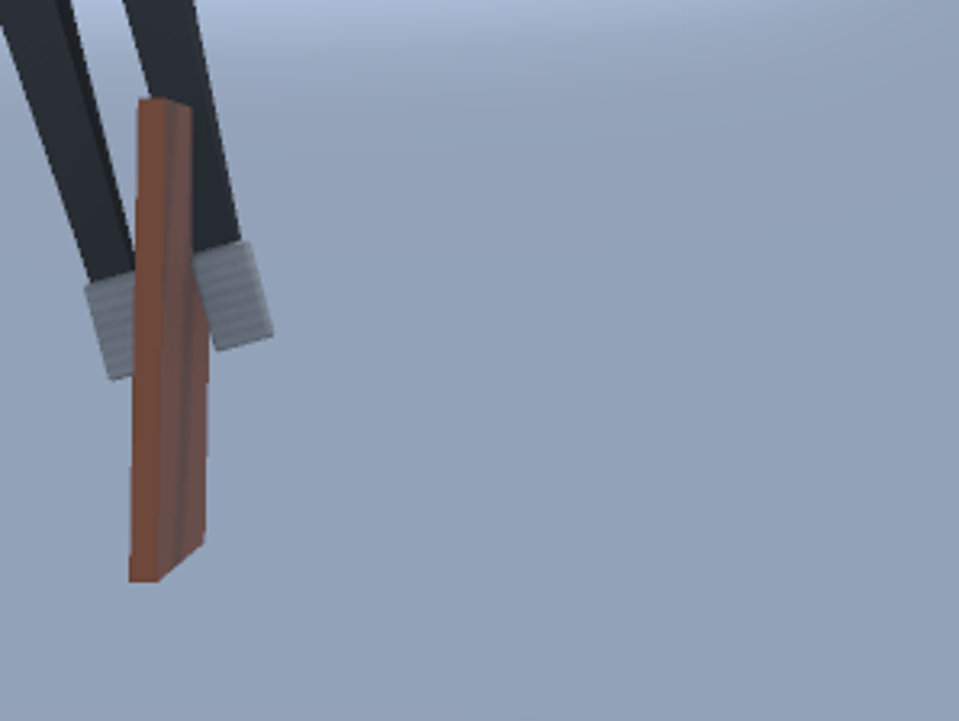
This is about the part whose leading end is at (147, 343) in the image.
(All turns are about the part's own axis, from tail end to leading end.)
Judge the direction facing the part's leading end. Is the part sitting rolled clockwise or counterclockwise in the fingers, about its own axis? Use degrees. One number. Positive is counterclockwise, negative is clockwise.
-16
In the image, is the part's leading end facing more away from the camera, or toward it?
toward
